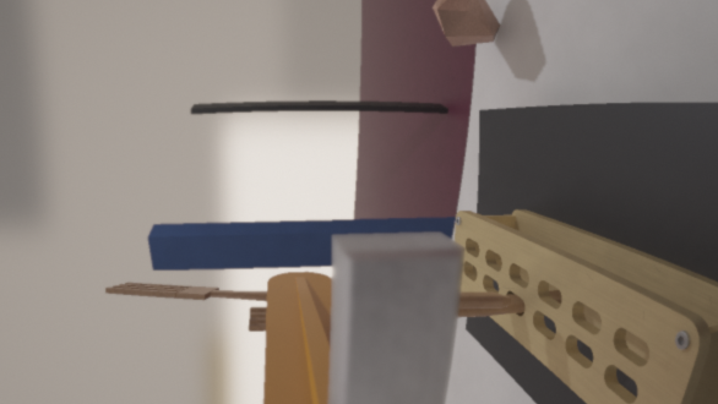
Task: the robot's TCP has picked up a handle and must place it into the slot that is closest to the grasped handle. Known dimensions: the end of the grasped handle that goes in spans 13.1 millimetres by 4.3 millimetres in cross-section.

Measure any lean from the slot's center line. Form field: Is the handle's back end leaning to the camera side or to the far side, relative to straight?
The back end leans 8.7° to the far side.

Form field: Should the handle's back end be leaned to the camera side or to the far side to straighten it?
The back end should be leaned 8.7° to the camera side.

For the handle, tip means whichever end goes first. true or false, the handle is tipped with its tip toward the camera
true

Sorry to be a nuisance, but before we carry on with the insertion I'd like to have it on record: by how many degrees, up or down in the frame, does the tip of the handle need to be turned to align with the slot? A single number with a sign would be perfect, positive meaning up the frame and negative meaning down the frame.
+4.1°

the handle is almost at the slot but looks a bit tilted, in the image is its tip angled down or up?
its tip is angled down.

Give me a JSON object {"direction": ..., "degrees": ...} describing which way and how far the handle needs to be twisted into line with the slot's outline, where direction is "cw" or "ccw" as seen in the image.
{"direction": "cw", "degrees": 11.8}

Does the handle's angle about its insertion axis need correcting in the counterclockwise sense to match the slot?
No.

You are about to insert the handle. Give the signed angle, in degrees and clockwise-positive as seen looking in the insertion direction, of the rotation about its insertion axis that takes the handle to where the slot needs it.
+11.8°

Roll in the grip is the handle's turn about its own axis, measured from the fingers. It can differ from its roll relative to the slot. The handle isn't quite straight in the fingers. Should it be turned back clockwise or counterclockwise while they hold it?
It should be turned back clockwise, 11.8 degrees.

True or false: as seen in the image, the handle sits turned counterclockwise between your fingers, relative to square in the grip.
True

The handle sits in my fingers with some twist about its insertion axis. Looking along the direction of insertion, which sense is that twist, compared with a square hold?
Counterclockwise

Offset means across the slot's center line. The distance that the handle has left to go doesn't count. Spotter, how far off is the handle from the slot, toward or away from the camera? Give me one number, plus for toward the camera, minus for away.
-3 mm

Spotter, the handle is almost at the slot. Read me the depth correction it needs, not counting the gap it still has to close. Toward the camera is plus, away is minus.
+3 mm

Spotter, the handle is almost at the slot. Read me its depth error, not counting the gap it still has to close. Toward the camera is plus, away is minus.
-3 mm
